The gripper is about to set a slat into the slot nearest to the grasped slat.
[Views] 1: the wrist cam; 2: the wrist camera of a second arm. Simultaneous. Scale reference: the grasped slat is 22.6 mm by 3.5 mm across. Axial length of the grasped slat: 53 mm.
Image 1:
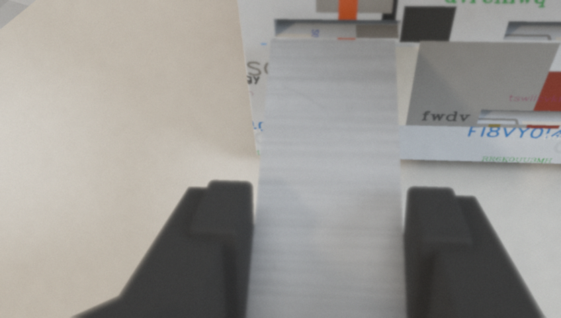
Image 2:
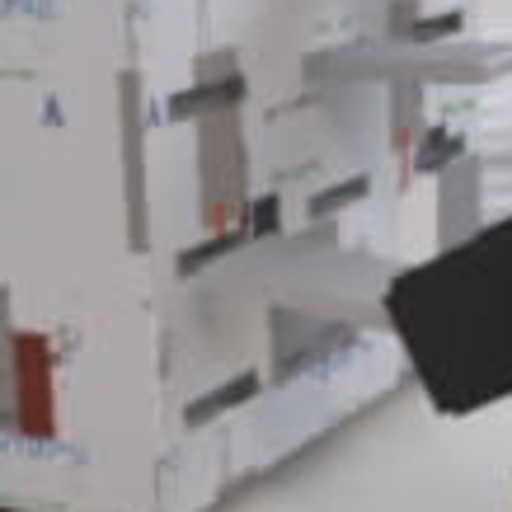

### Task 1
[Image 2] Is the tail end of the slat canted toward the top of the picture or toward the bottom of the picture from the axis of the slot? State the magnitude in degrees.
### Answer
down, 8 deg

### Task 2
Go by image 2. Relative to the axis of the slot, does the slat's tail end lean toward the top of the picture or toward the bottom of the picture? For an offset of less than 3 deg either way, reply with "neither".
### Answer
down

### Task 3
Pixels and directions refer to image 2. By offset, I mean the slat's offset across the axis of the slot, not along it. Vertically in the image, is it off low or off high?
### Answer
Low

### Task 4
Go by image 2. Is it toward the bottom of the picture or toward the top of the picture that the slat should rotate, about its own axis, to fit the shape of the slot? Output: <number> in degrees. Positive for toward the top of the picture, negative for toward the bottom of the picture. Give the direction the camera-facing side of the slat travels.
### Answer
0

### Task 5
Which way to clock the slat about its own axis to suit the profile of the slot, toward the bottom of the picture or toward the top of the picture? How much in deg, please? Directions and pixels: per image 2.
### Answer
0 deg

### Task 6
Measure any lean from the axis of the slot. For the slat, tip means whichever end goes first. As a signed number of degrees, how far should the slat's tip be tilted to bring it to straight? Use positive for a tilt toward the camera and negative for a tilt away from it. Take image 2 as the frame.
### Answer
-2°

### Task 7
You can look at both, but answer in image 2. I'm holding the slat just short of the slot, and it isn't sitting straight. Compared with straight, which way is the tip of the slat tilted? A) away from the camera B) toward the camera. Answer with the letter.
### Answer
B

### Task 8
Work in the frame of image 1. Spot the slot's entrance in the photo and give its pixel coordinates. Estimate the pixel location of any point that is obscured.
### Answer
[336, 28]

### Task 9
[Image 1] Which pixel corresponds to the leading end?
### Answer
[332, 45]

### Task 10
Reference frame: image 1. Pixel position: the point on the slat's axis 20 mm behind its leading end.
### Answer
[330, 137]

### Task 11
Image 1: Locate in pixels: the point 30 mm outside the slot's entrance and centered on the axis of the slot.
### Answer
[333, 154]

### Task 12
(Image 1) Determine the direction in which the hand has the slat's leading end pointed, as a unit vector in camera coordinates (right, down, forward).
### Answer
[0.06, -0.87, 0.49]

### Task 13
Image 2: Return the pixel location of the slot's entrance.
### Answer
[215, 251]

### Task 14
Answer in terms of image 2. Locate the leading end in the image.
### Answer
[235, 258]

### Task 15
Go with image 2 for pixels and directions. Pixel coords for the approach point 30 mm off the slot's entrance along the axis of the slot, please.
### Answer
[394, 266]

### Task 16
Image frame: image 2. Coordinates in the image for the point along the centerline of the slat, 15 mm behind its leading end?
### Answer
[323, 278]

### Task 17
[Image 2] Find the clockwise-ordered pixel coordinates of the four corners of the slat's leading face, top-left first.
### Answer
[199, 263], [271, 231], [269, 252], [197, 286]

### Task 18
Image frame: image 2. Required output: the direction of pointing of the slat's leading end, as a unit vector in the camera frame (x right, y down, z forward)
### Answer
[-0.87, -0.22, 0.44]

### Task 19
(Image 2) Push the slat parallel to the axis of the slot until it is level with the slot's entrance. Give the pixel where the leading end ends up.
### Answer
[213, 256]

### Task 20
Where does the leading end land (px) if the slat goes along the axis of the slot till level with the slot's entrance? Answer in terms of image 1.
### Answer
[332, 31]

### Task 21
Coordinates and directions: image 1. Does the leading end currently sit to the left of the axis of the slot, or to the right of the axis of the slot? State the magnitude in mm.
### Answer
left, 0.7 mm

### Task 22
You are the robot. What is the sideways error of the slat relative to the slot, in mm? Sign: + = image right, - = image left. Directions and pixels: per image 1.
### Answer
-0.7 mm

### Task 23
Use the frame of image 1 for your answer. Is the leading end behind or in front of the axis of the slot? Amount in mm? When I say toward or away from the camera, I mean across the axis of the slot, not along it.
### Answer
behind, 0.5 mm
